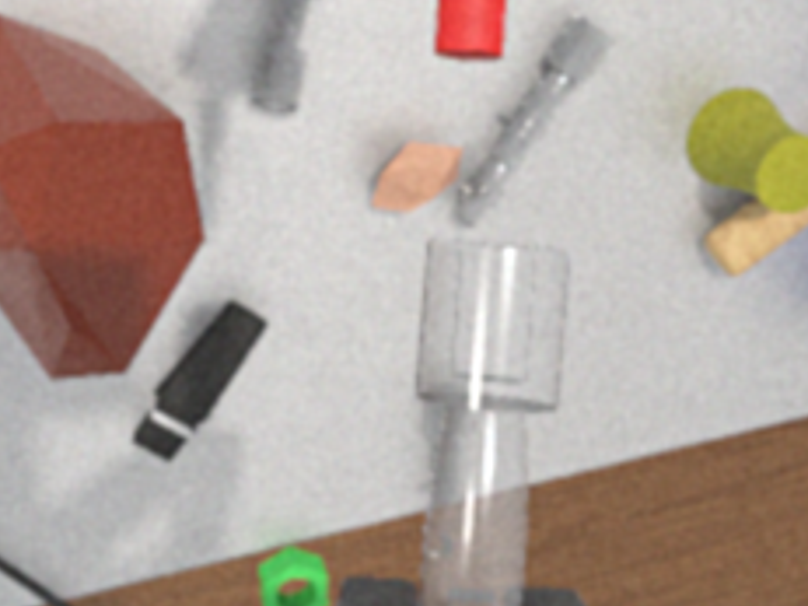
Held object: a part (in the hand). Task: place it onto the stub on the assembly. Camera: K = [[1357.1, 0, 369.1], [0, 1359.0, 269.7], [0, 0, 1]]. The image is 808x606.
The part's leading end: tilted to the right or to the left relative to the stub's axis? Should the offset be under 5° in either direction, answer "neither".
neither

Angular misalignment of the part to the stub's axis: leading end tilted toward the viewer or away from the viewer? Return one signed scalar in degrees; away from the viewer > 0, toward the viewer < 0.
-2
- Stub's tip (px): (468, 55)
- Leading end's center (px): (498, 244)
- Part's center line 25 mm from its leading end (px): (472, 567)
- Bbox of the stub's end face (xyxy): [433, 48, 503, 61]
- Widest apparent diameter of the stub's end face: 70 px
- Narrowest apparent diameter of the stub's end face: 13 px
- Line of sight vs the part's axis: 90°
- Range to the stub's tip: 10.5 cm
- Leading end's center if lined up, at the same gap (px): (456, 240)
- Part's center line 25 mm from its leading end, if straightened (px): (477, 570)
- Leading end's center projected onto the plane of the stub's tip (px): (510, 61)
